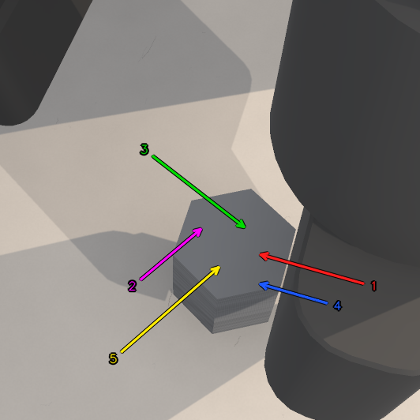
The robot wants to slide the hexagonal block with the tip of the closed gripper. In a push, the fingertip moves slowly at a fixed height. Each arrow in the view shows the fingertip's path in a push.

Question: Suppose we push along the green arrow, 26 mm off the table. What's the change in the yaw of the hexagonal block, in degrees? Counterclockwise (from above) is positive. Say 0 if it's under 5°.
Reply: -24
